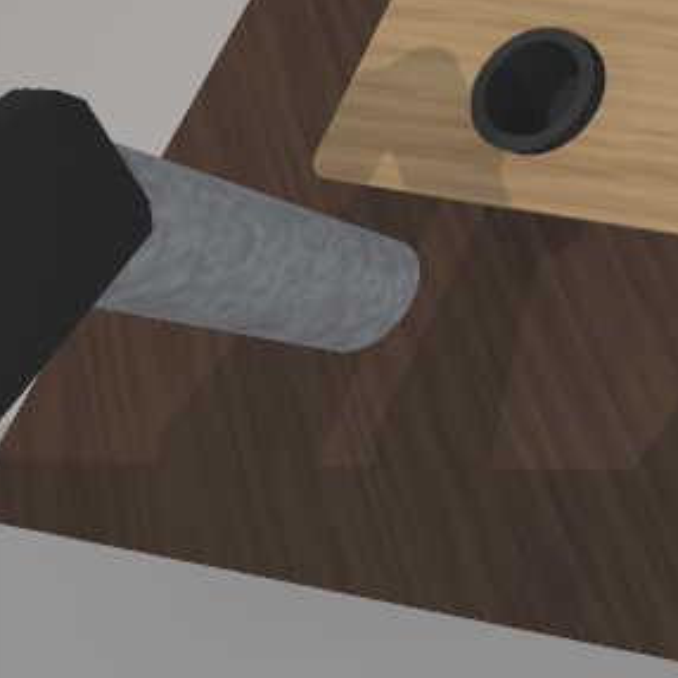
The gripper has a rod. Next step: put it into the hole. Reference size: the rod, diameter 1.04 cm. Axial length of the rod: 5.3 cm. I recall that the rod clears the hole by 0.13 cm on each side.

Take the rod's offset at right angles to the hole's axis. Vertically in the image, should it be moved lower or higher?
Higher
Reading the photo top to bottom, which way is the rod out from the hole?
Toward the bottom
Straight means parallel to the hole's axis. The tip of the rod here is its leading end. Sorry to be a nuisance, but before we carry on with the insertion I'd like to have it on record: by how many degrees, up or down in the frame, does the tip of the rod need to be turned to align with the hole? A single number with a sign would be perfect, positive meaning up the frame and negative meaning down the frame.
+7.9°
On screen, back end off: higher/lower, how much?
Higher, 7.9°
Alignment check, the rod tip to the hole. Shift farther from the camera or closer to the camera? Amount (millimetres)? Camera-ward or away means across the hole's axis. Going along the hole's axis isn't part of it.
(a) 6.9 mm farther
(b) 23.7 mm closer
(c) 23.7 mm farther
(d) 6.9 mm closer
a
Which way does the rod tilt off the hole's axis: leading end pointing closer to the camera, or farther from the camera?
Closer
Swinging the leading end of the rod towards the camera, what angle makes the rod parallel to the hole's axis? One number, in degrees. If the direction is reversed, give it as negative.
-4.3
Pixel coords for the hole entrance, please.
[532, 87]
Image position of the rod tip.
[373, 295]
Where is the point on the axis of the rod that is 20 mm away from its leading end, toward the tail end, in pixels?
[216, 254]
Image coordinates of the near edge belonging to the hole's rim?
[575, 95]
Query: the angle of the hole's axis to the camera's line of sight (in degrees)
32.9°
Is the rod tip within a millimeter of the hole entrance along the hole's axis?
No
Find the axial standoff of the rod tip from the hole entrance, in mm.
21.6 mm
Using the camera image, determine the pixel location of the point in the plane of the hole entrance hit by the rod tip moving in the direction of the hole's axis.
[493, 298]
